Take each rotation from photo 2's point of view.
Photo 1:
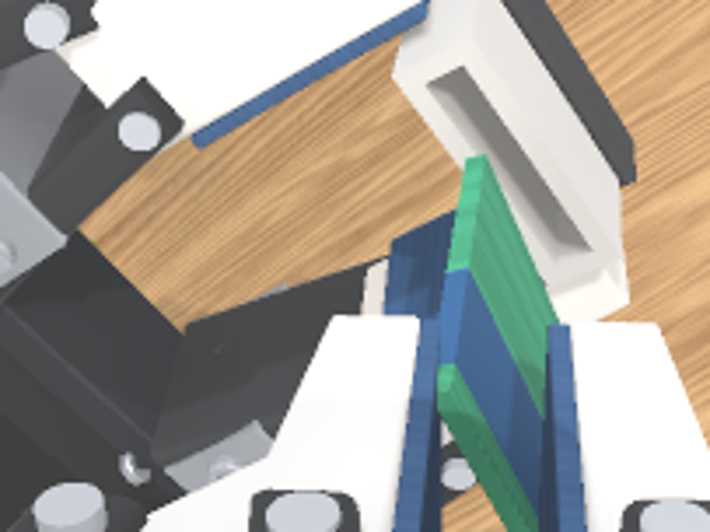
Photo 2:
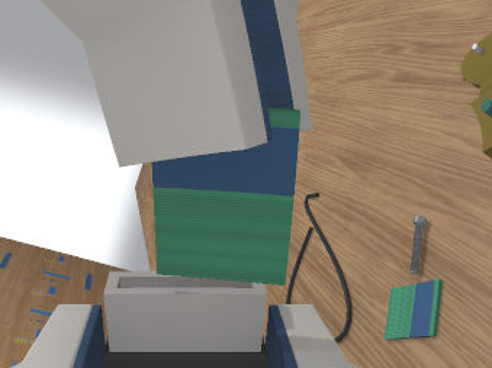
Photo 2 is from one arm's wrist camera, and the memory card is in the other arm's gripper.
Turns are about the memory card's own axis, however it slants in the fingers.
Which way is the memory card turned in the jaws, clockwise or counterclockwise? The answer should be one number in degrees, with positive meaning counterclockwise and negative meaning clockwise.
21.3
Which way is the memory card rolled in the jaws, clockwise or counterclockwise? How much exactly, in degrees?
counterclockwise, 21.3°
